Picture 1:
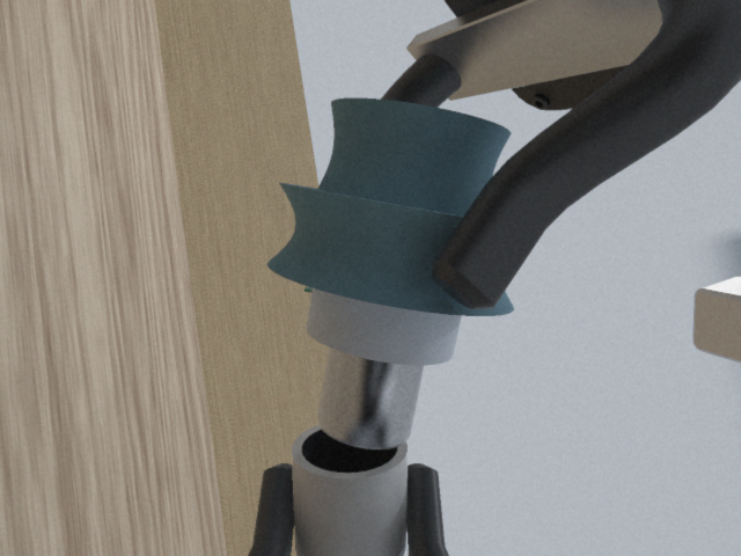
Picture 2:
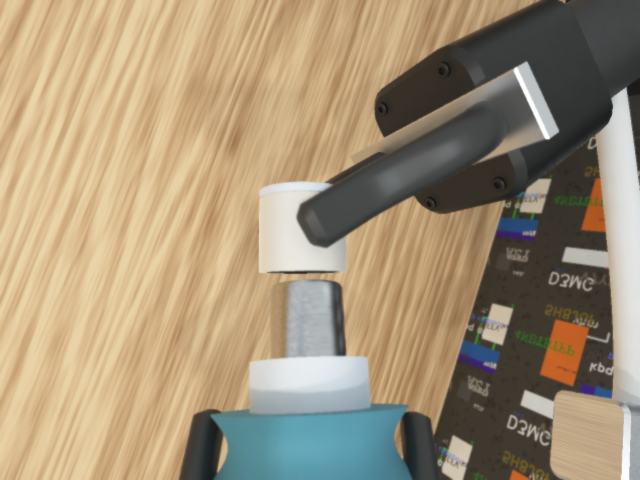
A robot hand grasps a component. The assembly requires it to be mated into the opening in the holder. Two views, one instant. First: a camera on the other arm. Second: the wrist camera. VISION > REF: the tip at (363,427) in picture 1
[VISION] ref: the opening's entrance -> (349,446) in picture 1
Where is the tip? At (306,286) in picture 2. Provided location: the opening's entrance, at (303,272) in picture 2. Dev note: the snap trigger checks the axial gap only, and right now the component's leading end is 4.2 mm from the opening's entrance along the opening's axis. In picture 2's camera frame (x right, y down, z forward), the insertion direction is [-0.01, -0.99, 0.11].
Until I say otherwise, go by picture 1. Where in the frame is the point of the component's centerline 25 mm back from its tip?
(383,318)
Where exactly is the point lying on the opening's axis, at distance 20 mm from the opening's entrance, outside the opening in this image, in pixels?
(348,360)
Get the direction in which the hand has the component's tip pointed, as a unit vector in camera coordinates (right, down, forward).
[-0.17, 0.97, 0.15]
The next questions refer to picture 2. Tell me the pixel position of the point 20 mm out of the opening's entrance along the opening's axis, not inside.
(303,342)
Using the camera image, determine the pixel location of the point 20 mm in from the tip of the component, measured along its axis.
(308,359)
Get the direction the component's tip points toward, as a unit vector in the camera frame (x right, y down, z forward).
[-0.04, -0.96, 0.29]
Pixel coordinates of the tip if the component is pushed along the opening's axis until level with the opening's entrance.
(306,271)
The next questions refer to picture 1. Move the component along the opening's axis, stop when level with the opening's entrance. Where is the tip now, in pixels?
(363,445)
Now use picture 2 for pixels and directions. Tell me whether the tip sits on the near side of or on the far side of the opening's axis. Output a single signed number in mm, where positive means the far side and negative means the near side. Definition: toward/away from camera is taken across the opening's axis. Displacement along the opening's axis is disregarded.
-3.0
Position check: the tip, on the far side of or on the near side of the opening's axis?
Near side
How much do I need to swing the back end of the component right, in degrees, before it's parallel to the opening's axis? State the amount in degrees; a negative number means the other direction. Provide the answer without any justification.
-1
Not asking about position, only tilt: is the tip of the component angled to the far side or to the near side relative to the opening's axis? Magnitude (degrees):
11° to the far side
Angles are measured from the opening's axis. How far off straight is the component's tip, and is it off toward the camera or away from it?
11°, away from the camera
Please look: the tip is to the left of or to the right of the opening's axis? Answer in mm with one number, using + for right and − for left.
0.8
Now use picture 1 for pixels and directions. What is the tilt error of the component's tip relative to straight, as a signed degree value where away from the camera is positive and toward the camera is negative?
-3°
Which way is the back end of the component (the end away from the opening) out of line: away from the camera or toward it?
Away from the camera
